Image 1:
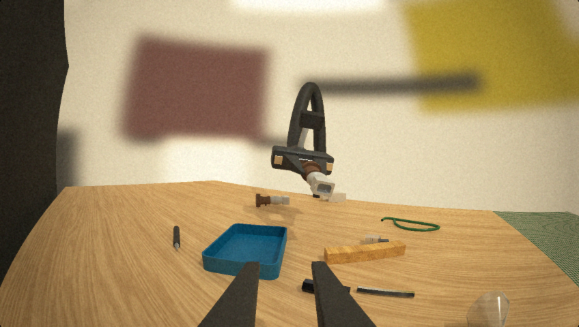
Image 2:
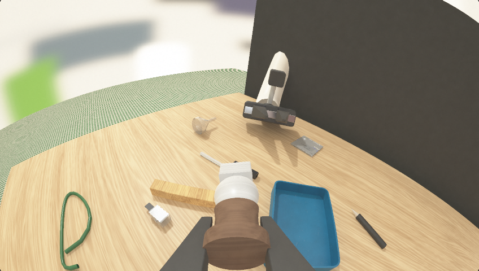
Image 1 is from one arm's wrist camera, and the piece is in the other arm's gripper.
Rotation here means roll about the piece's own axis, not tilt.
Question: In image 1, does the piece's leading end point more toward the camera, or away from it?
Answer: Toward
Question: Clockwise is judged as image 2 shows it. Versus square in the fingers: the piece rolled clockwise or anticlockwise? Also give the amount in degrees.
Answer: Anticlockwise, 5°
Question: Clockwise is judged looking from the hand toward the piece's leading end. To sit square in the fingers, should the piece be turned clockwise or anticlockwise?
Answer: Clockwise
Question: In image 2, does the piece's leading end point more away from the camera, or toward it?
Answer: Away
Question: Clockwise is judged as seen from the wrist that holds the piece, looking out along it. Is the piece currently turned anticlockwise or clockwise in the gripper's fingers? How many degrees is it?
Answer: Anticlockwise, 5°
